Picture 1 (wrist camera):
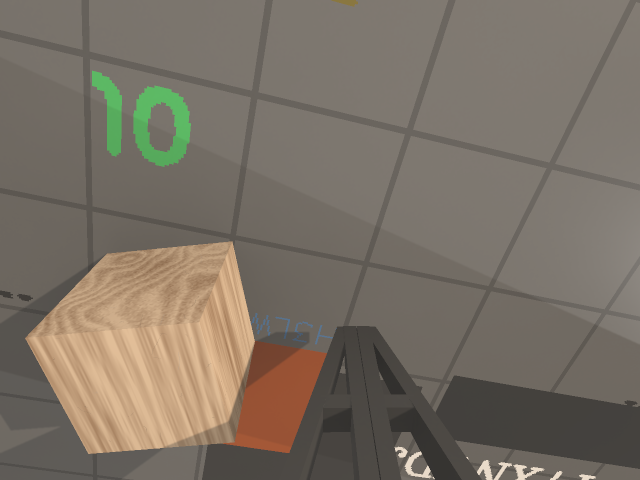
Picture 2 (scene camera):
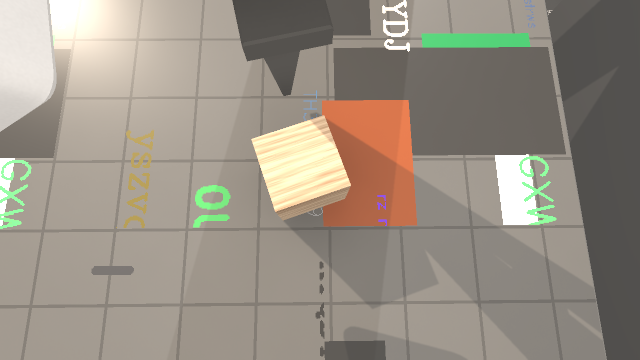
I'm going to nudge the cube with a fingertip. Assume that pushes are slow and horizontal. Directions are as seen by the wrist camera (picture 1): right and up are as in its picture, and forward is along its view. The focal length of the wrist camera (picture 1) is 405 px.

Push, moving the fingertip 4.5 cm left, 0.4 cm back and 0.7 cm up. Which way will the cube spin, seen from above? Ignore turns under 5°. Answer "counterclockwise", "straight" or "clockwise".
counterclockwise
